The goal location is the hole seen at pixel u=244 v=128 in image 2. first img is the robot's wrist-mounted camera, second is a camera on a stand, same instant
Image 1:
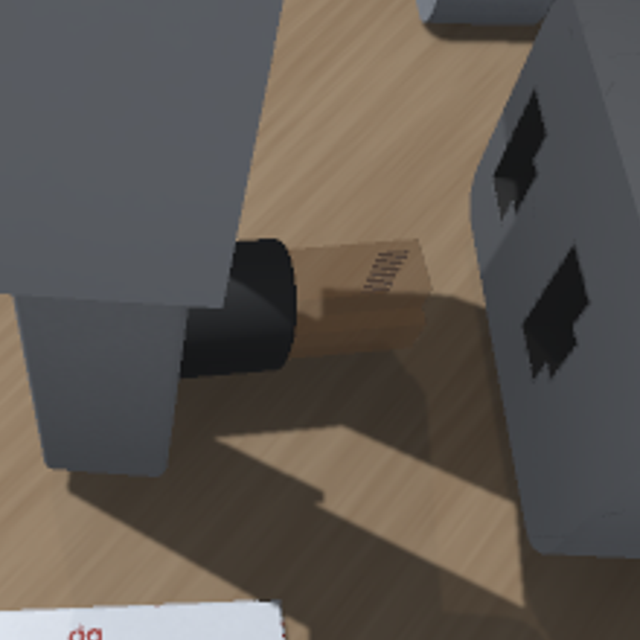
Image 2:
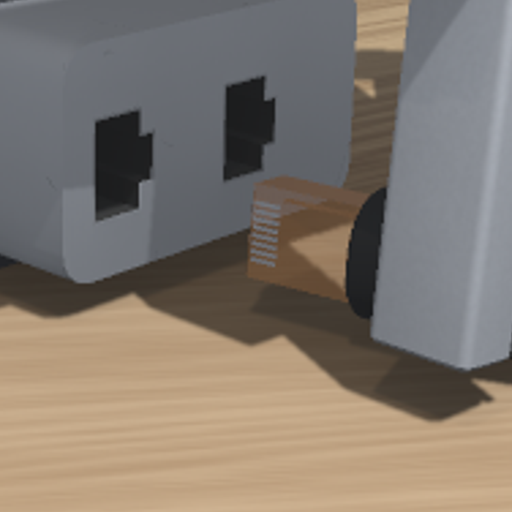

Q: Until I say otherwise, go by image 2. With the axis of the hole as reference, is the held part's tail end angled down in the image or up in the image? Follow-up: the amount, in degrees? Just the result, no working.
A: 4° up
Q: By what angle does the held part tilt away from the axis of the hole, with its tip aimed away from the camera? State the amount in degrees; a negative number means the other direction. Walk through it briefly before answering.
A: If it were straight, the held part would be seen about 53° from end-on
It's seen about 61° from end-on
Its tail end leans 61 - 53 = 8° away from the camera, so its tip points toward the camera
Final answer: -8
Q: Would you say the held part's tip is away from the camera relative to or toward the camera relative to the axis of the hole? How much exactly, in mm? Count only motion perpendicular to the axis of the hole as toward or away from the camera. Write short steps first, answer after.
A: Image 2: tip at [263, 225], hole at [244, 128]
Image 1: tip at [409, 294], hole at [553, 315]
Let g be the gap along the axis, d the offset away from image 2's camera, and s the offset downward in image 2
s ≈ 10.7 mm
In image 2 it looks 5.4 mm out along the axis: 0.78 g + 0.63 d - 0.02 s = 5.4
In image 1 it looks -1.6 mm across the axis (down is positive): 0.95 d + 0.3 s = -1.6
Solving: g = 11.3 mm, d = -5.1 mm
Final answer: 5.1 mm toward
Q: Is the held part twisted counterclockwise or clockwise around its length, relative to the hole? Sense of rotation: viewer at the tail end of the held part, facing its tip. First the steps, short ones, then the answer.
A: Across its tip, its midline runs from [259, 271] to [267, 178]
Matched to the hole, that would run from [261, 270] to [265, 179]
So it's rolled about 6° clockwise
Final answer: clockwise
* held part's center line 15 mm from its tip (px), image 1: [280, 305]
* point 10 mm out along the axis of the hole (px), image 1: [453, 311]
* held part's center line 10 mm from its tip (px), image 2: [335, 242]
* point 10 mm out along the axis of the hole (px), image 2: [305, 146]
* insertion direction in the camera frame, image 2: [-0.76, -0.27, 0.59]
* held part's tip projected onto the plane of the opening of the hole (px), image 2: [195, 203]
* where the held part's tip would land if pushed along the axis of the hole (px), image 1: [508, 298]
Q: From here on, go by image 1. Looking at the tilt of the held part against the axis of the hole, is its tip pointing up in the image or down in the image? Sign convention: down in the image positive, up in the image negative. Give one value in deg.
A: -7
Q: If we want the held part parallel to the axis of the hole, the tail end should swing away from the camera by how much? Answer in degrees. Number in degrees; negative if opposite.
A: 6
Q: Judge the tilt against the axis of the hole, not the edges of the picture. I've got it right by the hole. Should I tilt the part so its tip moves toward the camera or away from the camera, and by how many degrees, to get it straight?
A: Tip toward the camera, 6°
